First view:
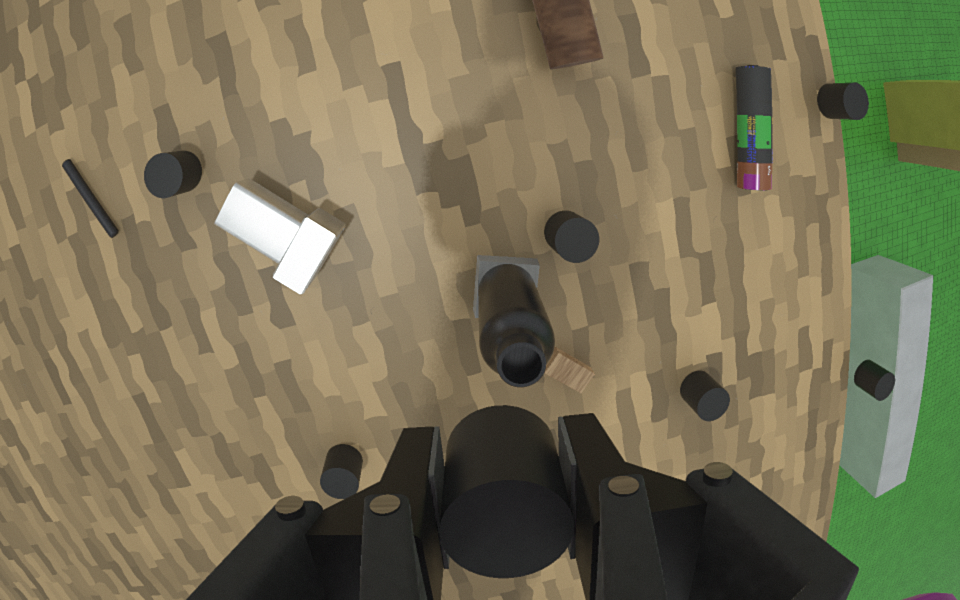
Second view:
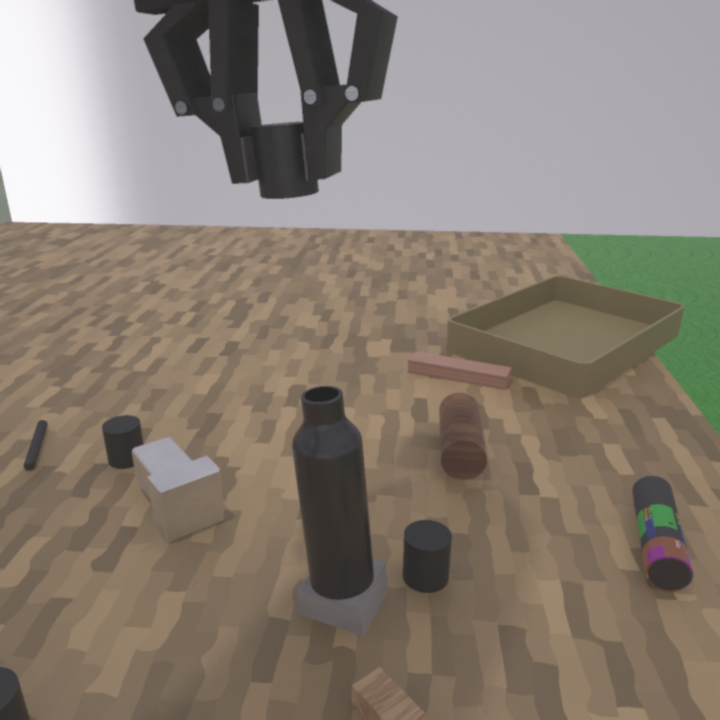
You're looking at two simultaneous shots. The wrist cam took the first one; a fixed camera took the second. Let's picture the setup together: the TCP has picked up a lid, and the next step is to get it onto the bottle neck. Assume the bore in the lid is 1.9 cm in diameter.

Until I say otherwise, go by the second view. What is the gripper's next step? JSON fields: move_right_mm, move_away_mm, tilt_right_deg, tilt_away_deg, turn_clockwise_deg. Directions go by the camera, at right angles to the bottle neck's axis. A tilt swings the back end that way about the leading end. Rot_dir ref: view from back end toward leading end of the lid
{"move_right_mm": 3.6, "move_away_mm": -18.3, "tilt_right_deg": 0, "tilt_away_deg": 0, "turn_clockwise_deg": 0}
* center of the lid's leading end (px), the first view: (500,452)
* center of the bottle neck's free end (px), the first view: (521,365)
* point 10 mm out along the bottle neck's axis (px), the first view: (524,377)
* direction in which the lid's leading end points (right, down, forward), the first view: [-0.01, -0.29, 0.96]
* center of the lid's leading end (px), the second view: (289,194)
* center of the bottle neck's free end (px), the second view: (321,394)
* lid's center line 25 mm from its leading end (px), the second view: (281,126)
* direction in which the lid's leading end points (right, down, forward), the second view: [0.08, 0.92, 0.38]
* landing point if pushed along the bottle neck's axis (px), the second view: (311,377)
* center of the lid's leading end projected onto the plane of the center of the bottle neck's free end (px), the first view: (490,326)
